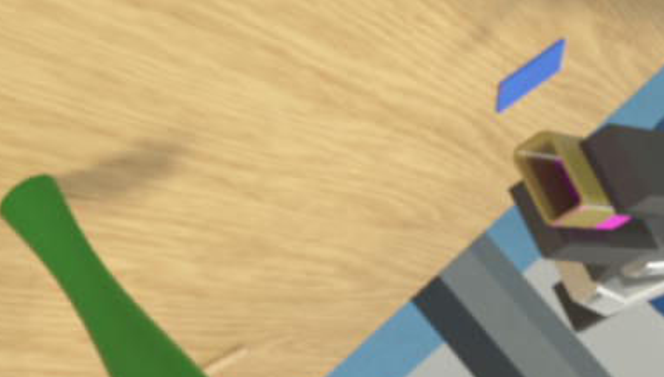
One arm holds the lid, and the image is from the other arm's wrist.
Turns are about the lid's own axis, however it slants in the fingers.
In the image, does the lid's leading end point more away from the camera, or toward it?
Toward
